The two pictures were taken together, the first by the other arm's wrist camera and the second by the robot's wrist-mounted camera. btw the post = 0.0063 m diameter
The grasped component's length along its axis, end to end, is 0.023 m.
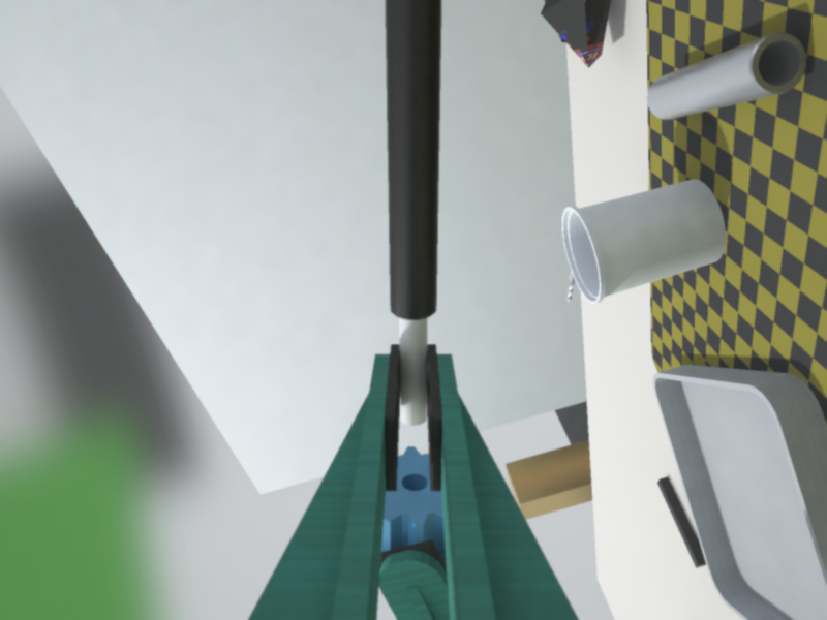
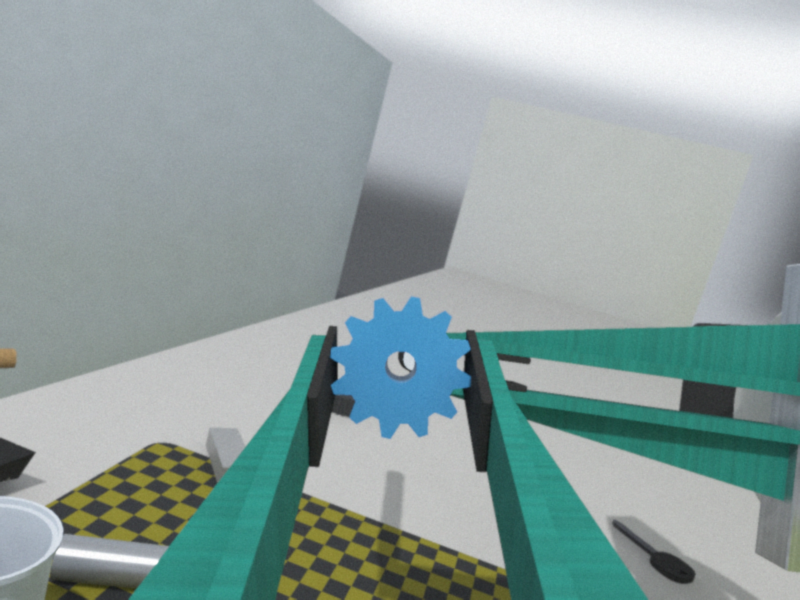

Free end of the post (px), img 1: [413, 418]
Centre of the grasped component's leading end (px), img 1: [414, 482]
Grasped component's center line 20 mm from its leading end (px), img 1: [414, 540]
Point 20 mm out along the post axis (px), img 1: [413, 483]
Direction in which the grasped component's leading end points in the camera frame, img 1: [0.00, -0.91, -0.41]
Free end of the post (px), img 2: [414, 359]
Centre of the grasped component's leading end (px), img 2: [401, 362]
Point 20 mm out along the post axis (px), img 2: [415, 362]
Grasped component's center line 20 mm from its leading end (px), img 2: [400, 366]
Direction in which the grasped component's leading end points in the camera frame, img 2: [0.00, 0.05, 1.00]
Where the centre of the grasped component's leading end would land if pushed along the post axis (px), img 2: [401, 358]
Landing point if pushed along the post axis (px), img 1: [414, 409]
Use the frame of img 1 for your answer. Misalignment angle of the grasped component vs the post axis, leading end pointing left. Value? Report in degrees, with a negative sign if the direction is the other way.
-0.1
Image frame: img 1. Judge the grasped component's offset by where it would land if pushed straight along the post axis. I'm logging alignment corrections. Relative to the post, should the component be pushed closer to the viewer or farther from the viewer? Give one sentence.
It should be pushed closer to the viewer.
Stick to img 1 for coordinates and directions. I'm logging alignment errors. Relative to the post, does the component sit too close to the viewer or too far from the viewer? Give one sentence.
It sits too far from the viewer.
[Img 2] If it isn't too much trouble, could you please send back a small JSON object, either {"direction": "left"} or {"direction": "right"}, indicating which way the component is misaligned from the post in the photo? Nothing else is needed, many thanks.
{"direction": "left"}
